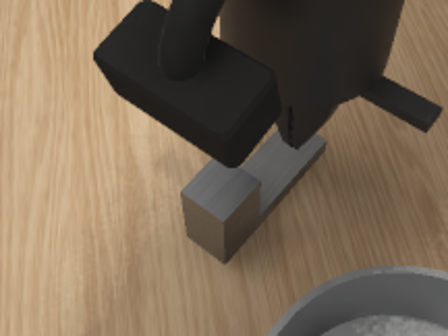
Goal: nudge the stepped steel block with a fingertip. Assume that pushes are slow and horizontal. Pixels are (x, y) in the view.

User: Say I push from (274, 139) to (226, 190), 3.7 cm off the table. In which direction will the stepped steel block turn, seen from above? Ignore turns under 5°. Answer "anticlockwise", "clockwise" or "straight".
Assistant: straight
